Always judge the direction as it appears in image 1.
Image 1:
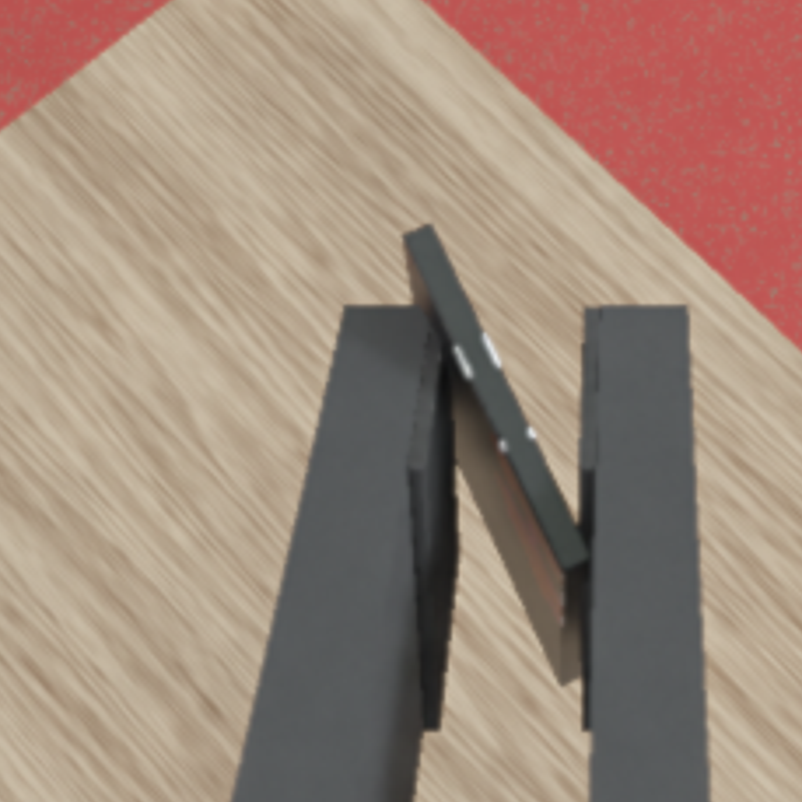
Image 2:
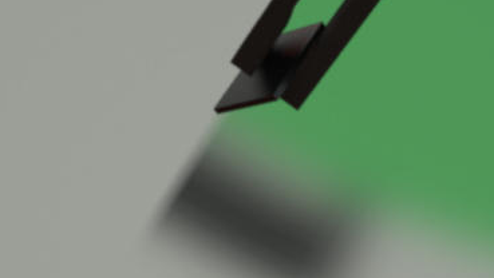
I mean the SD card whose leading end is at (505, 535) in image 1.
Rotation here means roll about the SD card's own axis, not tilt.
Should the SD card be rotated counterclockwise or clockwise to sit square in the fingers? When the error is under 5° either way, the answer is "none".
clockwise
